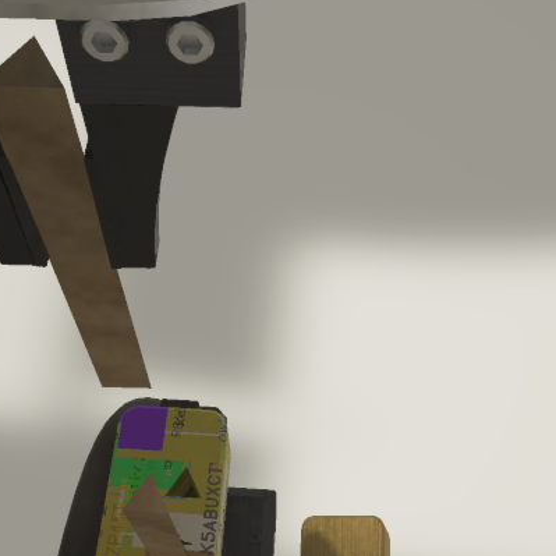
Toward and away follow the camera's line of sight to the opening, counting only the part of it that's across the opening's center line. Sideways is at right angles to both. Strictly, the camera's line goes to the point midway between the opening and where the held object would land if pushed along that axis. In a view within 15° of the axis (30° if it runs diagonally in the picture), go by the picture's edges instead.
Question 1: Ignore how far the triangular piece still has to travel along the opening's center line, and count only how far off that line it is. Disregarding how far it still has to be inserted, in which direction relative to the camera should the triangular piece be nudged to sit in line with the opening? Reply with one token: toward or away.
toward
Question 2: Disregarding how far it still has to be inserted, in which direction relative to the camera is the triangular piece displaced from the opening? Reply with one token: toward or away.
away
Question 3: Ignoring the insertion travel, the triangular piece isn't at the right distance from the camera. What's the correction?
Bring it closer to the camera.
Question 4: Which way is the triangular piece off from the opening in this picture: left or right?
left
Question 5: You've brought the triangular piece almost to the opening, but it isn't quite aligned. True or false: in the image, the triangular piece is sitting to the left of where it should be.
True
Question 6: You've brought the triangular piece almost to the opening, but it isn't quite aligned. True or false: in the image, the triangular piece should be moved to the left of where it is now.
False
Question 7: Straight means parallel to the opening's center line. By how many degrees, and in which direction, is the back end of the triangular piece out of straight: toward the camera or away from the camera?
2°, away from the camera
